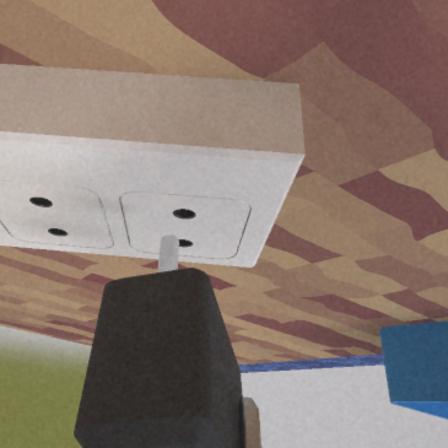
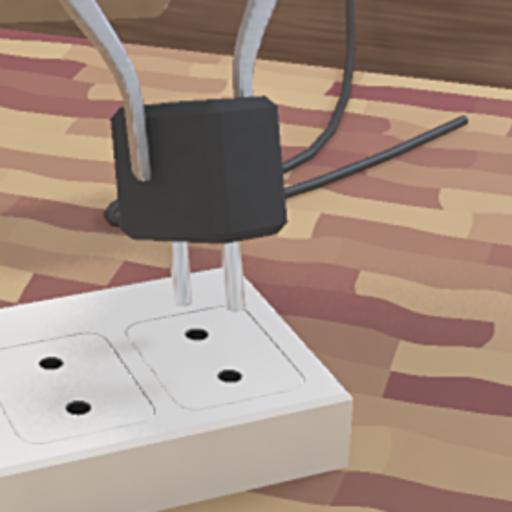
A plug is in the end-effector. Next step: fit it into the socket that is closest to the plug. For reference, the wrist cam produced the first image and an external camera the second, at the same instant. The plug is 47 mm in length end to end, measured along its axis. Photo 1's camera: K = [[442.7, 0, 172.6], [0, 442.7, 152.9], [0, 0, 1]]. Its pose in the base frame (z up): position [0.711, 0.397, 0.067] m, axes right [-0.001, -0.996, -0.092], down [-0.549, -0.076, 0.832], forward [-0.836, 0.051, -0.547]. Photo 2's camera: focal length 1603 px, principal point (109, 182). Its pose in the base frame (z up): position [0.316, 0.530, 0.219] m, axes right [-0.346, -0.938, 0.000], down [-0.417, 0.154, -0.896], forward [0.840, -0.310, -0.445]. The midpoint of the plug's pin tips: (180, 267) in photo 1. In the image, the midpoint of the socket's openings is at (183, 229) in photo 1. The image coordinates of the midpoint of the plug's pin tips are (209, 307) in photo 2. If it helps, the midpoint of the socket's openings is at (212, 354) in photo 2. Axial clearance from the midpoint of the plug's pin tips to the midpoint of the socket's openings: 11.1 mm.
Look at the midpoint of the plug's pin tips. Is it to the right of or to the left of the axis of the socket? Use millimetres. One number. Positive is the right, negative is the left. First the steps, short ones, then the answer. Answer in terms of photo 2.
Tip at (209, 307), socket at (212, 354)
Gap along the axis ≈ 11.1 mm
Pushed straight in, it lands at (208, 349)
Its miss has a component of 4.9 px to the left
Scale that way ≈ 4.34 px/mm
Offset = 4.9 / 4.34 = 1.1 mm
Final answer: -1.1
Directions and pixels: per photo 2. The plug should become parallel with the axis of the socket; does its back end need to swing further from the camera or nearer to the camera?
Nearer
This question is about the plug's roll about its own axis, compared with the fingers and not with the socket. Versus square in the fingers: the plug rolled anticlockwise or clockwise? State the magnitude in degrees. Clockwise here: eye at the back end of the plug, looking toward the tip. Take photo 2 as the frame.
17° anticlockwise
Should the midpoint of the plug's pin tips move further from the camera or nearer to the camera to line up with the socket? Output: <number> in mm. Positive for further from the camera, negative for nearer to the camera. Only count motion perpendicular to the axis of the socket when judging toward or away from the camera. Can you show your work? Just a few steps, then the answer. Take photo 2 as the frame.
Photo 2: tip at (209, 307), socket at (212, 354)
Photo 1: tip at (180, 267), socket at (183, 229)
Let g be the gap along the axis, d the offset away from photo 2's camera, and s the offset to the right in photo 2
s ≈ -1.1 mm
In photo 2 it looks 10.7 mm out along the axis: 0.84 g + 0.54 d = 10.7
In photo 1 it looks 9.1 mm out along the axis: 0.92 g - 0.37 d + 0.16 s = 9.1
Solving: g = 11.1 mm, d = 2.5 mm
Final answer: -2.5
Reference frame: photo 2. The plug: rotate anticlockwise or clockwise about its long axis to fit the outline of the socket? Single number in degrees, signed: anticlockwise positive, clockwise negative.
-17
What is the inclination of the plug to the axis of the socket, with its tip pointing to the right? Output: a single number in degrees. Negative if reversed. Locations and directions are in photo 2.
7
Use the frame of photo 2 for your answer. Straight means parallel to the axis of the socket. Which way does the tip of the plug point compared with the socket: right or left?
Right
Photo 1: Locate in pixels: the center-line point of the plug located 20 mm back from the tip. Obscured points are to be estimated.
(177, 340)
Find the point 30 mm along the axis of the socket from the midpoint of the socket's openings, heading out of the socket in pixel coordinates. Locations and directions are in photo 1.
(173, 351)
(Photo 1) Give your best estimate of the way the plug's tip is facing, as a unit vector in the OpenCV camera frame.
[0.04, -0.56, 0.83]
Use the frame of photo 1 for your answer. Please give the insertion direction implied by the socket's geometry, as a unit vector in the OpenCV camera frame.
[0.09, -0.83, 0.55]
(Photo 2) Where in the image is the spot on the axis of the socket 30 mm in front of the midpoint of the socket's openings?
(216, 240)
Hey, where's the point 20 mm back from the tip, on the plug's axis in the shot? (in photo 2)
(201, 221)
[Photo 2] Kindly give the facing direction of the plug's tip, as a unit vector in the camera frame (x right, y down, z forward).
[0.09, 0.99, 0.07]
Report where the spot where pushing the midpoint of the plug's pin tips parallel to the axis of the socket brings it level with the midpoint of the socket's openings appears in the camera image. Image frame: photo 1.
(183, 225)
